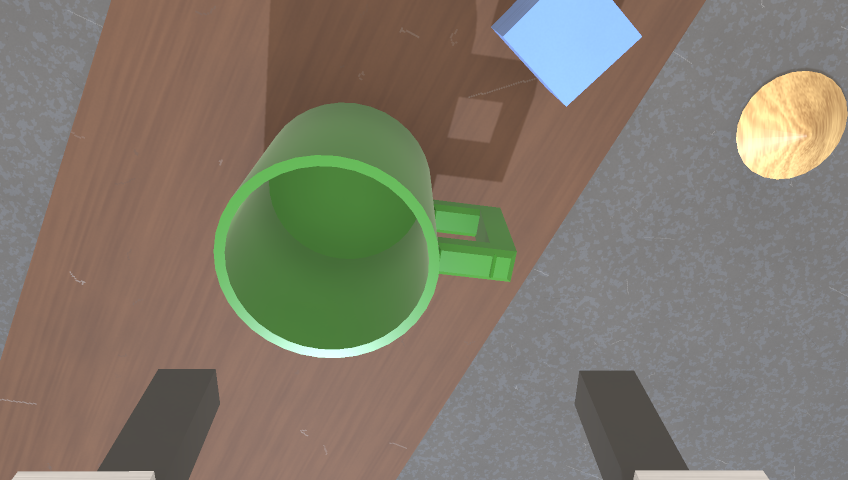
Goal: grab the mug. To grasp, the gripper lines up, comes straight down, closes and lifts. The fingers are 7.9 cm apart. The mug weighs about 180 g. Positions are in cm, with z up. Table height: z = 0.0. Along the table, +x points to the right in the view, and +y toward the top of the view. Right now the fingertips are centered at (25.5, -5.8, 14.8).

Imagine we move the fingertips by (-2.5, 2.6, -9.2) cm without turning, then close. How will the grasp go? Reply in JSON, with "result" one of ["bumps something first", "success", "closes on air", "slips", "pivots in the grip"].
{"result": "slips"}

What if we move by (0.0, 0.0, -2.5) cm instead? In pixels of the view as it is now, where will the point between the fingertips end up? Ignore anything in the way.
(400, 324)

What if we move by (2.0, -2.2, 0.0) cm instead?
(486, 457)

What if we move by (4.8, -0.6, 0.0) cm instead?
(609, 400)
